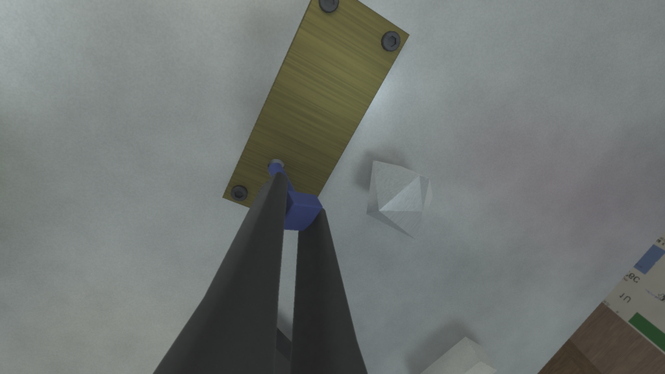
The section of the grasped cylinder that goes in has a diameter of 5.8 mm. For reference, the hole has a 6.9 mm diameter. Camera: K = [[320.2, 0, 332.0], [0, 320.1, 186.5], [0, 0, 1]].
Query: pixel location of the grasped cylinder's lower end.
(274, 168)

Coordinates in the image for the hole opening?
(276, 166)

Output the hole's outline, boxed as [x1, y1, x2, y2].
[267, 158, 284, 174]

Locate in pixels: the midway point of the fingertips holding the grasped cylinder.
(293, 198)

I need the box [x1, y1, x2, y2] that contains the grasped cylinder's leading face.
[268, 162, 281, 173]

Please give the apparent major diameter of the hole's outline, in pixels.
17 px

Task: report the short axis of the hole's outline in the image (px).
15 px

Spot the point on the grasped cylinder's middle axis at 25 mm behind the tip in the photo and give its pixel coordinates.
(296, 210)

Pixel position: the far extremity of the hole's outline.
(275, 174)

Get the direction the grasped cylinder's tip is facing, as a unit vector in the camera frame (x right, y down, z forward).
[-0.42, -0.64, 0.64]

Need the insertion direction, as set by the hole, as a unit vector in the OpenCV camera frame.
[-0.13, -0.42, 0.90]

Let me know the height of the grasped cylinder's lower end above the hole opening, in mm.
3 mm

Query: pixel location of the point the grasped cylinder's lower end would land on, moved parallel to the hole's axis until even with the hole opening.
(275, 166)

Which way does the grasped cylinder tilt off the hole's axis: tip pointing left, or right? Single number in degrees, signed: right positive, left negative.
-20

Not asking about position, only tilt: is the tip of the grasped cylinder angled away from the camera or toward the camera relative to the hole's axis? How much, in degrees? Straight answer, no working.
toward, 16°

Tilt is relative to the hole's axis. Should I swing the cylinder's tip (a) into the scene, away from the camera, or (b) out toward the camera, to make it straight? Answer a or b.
a

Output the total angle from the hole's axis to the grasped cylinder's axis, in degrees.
26°
